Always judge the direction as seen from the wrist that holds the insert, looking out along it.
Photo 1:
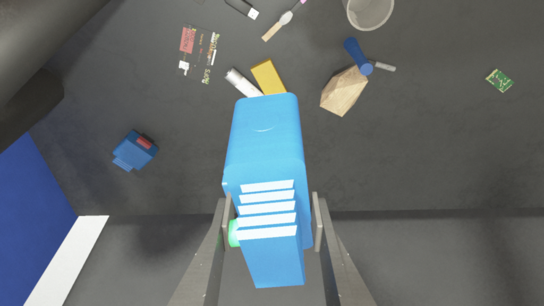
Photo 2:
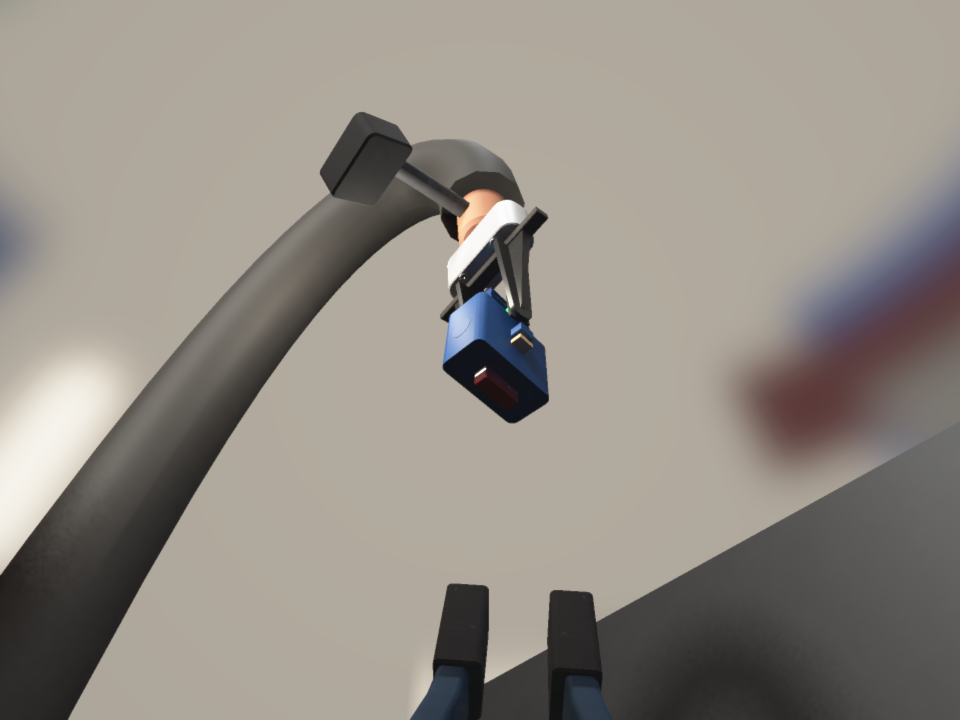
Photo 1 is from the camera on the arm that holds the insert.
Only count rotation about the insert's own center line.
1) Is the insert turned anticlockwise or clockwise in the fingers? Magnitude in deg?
9° anticlockwise
